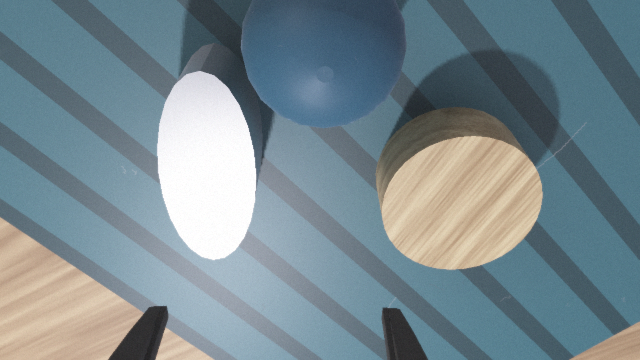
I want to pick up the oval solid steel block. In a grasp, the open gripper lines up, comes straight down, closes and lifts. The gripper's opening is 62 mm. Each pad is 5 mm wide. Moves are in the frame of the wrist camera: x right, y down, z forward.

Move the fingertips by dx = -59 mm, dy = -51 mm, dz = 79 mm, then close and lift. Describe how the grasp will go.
A finger hits the oval solid steel block on the way in.

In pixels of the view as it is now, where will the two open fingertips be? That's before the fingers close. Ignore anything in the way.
(82, 150) and (225, 152)

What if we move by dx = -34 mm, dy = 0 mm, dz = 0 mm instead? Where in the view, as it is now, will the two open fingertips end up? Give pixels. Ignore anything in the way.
(51, 310) and (265, 312)

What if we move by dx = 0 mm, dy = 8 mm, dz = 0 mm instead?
(168, 339) and (381, 340)

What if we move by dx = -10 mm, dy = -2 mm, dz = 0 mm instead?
(133, 303) and (347, 305)

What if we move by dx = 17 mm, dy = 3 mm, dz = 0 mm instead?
(227, 321) and (440, 323)

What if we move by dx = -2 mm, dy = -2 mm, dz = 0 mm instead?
(162, 304) and (375, 305)

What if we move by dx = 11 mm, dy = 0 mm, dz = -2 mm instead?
(203, 312) and (419, 314)

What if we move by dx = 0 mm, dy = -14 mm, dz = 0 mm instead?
(168, 263) and (381, 264)
